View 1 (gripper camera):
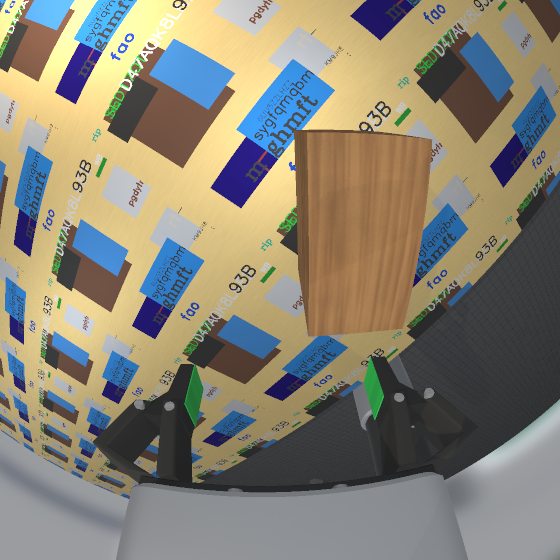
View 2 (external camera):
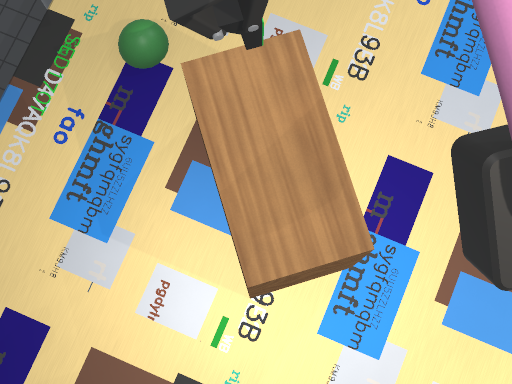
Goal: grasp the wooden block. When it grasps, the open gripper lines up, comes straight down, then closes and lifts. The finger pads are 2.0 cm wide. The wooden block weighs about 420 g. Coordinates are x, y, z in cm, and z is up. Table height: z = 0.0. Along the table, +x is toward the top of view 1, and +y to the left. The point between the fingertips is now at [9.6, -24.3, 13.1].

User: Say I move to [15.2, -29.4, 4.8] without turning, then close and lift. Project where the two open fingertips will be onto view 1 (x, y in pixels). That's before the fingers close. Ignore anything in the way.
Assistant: [292, 217] and [414, 217]

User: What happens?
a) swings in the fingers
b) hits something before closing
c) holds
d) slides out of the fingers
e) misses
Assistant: c

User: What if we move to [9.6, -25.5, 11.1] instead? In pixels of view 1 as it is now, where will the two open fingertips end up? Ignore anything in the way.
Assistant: [228, 350] and [379, 343]

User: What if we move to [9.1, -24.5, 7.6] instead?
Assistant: [220, 319] and [348, 314]

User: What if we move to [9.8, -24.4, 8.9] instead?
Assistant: [215, 324] and [353, 318]

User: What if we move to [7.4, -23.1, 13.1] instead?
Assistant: [188, 401] and [339, 398]

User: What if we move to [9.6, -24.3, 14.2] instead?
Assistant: [197, 393] and [372, 386]

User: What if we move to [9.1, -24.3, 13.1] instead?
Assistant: [201, 384] and [364, 377]

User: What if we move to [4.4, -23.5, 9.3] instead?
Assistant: [211, 384] and [329, 380]

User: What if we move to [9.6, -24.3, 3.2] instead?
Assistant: [224, 279] and [334, 275]
